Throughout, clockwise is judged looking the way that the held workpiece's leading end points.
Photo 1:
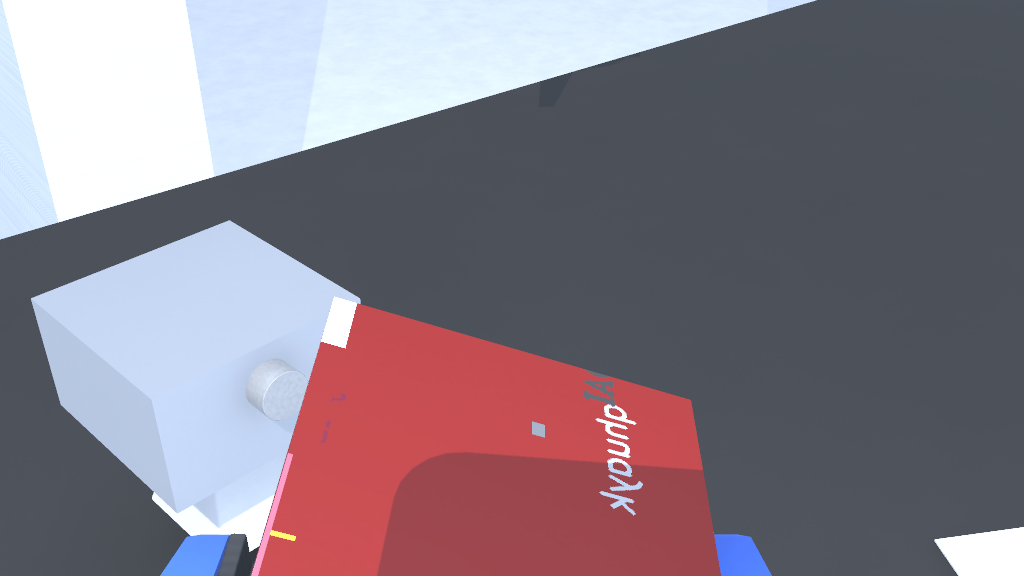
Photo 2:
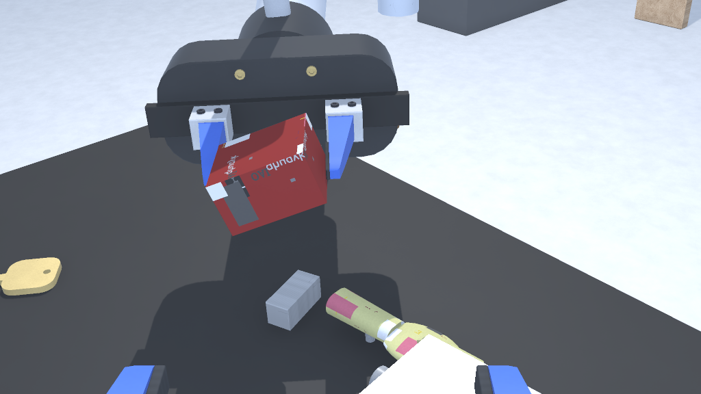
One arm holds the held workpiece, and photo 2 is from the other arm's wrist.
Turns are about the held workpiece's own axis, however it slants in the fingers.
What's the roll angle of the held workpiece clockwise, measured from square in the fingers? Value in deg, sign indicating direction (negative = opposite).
19
